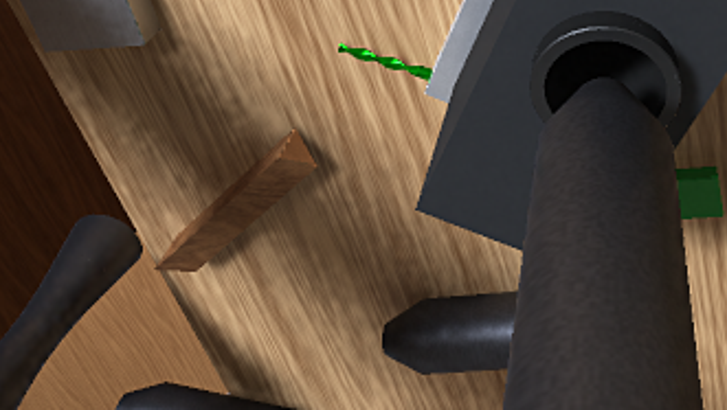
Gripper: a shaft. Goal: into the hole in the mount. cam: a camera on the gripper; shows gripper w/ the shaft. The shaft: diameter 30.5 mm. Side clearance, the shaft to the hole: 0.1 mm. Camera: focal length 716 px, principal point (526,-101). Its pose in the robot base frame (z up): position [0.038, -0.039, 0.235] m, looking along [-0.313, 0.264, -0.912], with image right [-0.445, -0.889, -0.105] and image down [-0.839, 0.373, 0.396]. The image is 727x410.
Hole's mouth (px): (604,91)
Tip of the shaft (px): (604,101)
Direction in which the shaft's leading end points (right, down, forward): [0.10, -0.40, 0.91]
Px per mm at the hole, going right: 4.0
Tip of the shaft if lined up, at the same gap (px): (604,101)
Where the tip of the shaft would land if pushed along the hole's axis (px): (604,91)

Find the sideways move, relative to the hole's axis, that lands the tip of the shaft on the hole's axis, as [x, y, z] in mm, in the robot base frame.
[-0.1, 0.0, 0.0]

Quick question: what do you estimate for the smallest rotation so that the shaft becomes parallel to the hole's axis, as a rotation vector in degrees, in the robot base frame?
[0, 0, 0]

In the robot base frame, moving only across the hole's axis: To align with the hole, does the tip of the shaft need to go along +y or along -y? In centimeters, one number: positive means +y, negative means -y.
0.00

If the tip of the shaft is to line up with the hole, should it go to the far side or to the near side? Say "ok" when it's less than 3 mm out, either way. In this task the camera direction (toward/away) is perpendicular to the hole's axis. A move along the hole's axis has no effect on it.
ok
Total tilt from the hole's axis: 0 deg
